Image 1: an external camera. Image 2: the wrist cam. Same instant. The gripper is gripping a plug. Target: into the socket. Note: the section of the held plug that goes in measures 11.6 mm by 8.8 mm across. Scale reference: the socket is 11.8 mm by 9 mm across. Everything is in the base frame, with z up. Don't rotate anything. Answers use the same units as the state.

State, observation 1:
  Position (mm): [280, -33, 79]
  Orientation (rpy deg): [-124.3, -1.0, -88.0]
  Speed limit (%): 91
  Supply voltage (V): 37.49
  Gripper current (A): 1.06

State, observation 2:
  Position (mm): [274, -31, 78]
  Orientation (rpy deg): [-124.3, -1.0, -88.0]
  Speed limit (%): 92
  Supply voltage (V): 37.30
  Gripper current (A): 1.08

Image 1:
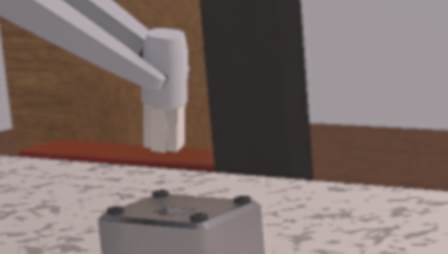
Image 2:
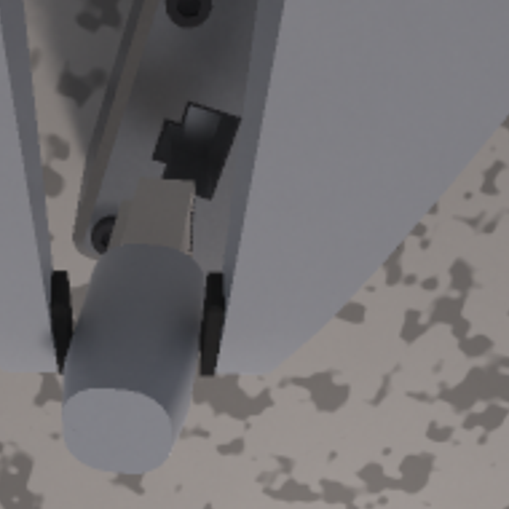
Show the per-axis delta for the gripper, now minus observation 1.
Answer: [-6, 2, -1]
